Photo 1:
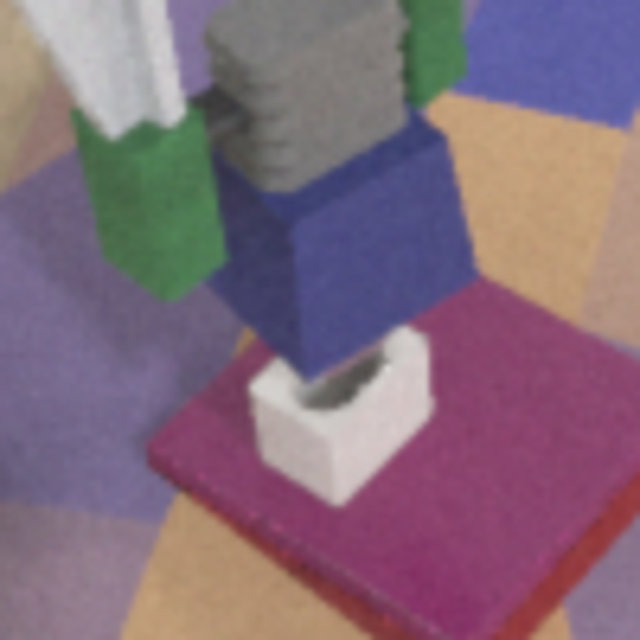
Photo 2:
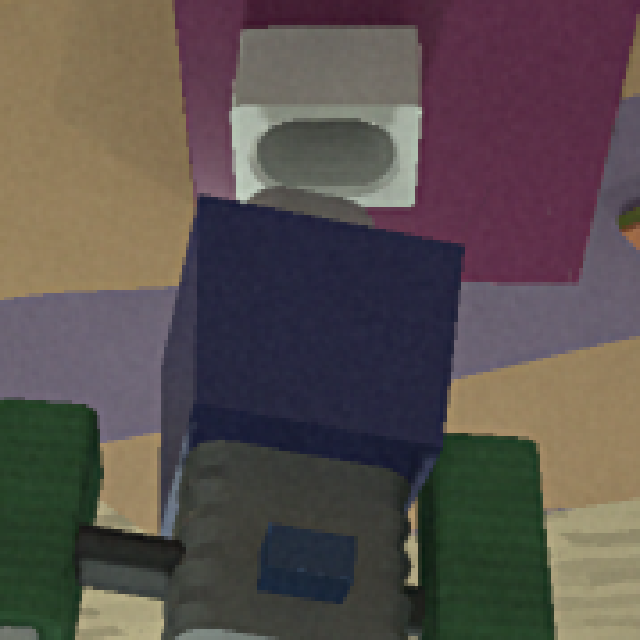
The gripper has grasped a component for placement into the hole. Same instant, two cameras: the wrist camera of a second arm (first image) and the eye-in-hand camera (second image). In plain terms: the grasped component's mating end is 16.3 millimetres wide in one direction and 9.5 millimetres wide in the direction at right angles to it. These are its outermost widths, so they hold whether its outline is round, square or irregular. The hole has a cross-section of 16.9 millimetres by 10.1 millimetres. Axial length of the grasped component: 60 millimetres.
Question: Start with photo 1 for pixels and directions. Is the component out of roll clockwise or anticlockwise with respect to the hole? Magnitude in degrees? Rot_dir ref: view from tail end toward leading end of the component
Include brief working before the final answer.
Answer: Across its leading end, its midline runs from [295, 370] to [384, 315]
Matched to the hole, that would run from [304, 377] to [374, 308]
So it's rolled about 14° clockwise
Final answer: 14° clockwise
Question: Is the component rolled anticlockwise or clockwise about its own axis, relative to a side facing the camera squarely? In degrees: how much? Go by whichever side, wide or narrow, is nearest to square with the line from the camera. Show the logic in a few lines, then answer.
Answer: Across its leading end, its midline runs from [295, 370] to [384, 315]
Square to the camera, that would run from [284, 349] to [395, 336]
So it's rolled about 31° anticlockwise
Final answer: 31° anticlockwise
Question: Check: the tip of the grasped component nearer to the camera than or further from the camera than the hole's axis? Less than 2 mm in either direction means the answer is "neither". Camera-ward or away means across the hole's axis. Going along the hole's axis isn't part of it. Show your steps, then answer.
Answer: Photo 1: leading end at [340, 342], hole at [338, 364]
Photo 2: leading end at [307, 221], hole at [325, 158]
Let g be the gap along the axis, d the offset away from photo 1's camera, and s the offset to the right in photo 1
s ≈ 0.6 mm
In photo 1 it looks 2.9 mm out along the axis: 0.65 g + 0.76 d = 2.9
In photo 2 it looks 7.3 mm out along the axis: 0.63 g - 0.57 d + 0.53 s = 7.3
Solving: g = 8.2 mm, d = -3.2 mm
Final answer: nearer
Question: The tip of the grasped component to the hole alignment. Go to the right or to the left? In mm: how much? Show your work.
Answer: Leading end at [340, 342], hole at [338, 364]
Gap along the axis ≈ 8.3 mm
Pushed straight in, it lands at [344, 380]
Its miss has a component of 4.0 px to the right
Scale that way ≈ 7.09 px/mm
Offset = 4.0 / 7.09 = 0.6 mm
Final answer: 0.6 mm left
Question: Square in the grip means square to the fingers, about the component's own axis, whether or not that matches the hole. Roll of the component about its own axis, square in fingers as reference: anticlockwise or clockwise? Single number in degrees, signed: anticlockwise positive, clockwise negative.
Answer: -9
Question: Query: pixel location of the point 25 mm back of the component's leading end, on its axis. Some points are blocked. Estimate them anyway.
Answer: [324, 216]
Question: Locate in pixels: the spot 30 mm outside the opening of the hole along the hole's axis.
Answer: [320, 217]
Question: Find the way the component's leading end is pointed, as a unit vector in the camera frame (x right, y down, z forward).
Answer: [0.13, 0.56, 0.82]
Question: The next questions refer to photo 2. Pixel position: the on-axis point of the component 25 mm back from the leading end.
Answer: [298, 378]
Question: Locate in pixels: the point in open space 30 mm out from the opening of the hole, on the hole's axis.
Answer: [316, 339]
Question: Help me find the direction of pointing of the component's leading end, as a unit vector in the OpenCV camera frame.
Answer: [0.08, -0.79, 0.61]
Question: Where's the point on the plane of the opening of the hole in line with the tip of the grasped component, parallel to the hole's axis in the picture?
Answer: [310, 175]
